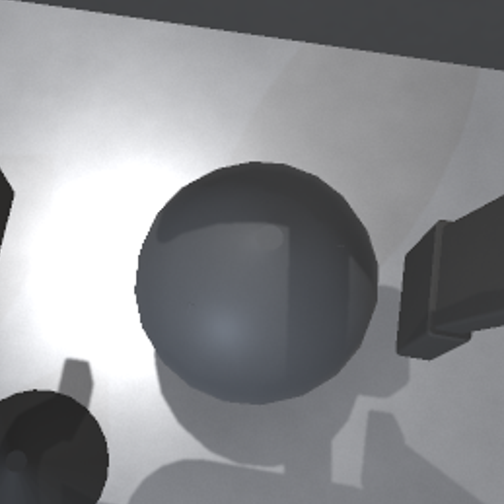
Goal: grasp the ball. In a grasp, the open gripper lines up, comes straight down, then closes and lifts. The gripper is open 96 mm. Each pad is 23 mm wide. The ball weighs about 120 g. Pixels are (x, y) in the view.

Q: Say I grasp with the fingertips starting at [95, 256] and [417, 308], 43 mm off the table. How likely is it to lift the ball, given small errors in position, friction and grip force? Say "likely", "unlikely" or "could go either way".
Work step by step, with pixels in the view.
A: Way in: clear.
The fingers overlap it by 30 mm from their tips.
Width at the pads: 70 mm
Once gripped, the pads press on it about 10° from head-on.
Weight: about 120 g
Center of mass: [253, 286], 1 mm horizontally from the middle of where it's gripped
The pads can hold that.
Answer: likely
